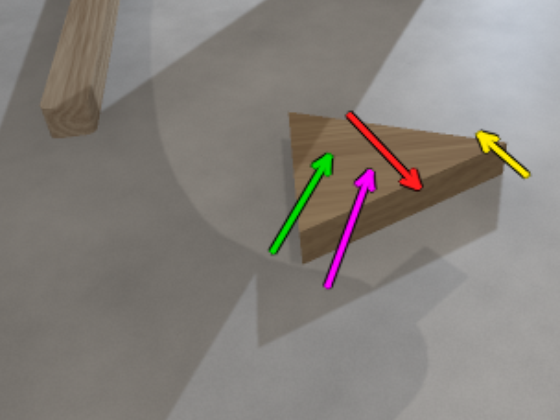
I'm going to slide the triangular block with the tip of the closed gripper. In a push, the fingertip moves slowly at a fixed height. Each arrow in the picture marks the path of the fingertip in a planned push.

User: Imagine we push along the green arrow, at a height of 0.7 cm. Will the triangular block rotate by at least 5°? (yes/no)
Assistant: yes
